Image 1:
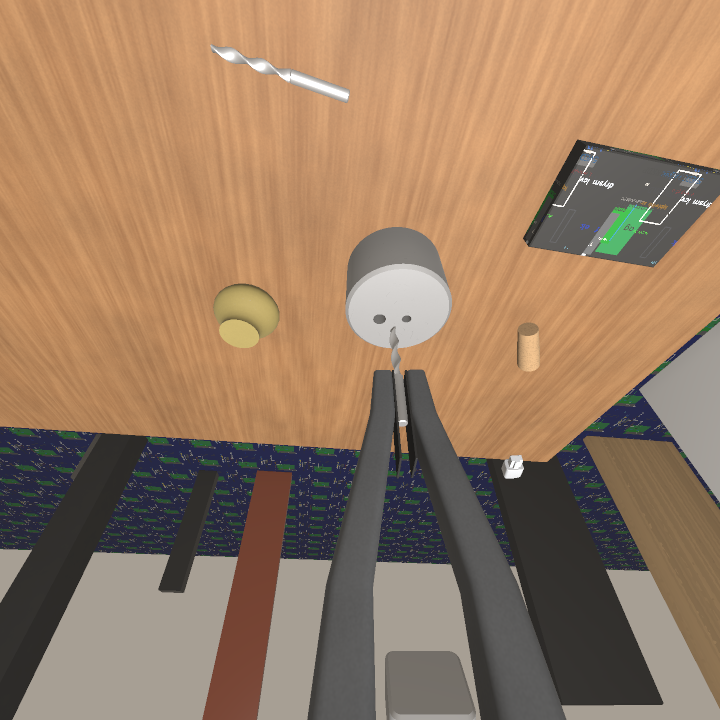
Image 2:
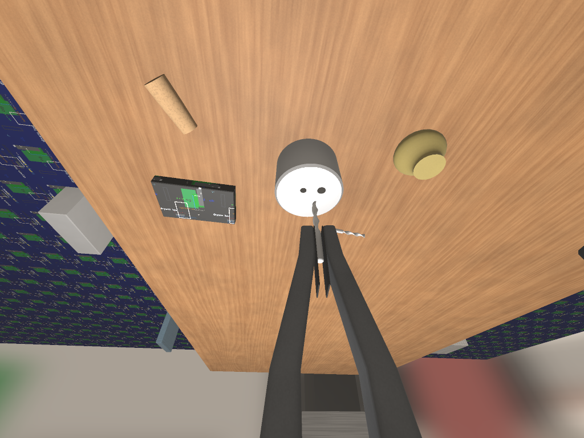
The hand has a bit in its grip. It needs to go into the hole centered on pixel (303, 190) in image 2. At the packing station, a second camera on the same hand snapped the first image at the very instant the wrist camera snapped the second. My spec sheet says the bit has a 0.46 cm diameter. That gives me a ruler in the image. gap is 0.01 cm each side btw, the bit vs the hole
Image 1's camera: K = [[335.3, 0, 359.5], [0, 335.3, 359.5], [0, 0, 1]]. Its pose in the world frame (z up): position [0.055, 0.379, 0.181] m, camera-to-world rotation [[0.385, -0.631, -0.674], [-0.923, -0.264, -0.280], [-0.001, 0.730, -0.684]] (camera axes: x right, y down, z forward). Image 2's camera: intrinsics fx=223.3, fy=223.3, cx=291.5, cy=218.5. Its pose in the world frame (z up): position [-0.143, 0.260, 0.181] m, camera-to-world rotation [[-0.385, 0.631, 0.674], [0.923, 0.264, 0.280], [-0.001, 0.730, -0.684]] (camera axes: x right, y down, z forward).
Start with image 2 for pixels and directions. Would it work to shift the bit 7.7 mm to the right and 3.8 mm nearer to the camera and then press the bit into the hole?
No. That move goes the wrong way. Swing the bit's rear end 3° further from the camera, pivoting on its leading end. Move the bit 7.7 mm to the left and 3.8 mm nearer to the camera. Then guide it straight in.
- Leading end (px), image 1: [393, 329]
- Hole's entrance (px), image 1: [406, 319]
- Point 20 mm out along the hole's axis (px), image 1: [410, 345]
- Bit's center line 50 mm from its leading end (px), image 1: [401, 416]
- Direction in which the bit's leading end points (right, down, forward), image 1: [0.00, -0.76, 0.65]
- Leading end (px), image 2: [314, 202]
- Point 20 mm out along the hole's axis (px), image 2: [304, 208]
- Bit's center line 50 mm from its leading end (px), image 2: [319, 256]
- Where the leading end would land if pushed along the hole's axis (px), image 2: [313, 193]
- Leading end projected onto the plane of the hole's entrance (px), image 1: [391, 314]
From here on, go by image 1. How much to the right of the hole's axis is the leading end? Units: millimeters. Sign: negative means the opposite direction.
-7.5
